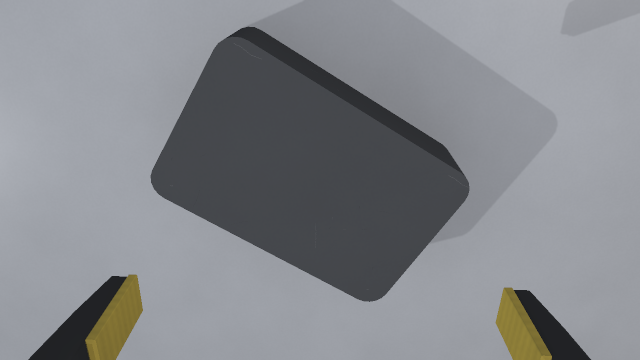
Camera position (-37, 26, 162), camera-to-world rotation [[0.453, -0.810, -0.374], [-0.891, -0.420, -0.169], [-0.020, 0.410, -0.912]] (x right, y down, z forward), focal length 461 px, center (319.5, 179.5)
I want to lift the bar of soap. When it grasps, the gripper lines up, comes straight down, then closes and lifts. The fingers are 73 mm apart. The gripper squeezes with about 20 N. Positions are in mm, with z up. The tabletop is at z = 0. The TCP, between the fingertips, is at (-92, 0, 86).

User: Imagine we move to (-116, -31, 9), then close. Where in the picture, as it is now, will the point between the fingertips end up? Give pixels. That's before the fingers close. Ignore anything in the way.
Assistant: (367, 244)

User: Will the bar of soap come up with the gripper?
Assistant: No.

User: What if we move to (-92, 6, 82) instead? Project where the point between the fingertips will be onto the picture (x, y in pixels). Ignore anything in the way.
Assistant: (298, 275)

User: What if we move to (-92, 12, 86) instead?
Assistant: (265, 275)

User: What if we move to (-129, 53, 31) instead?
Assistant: (126, 208)
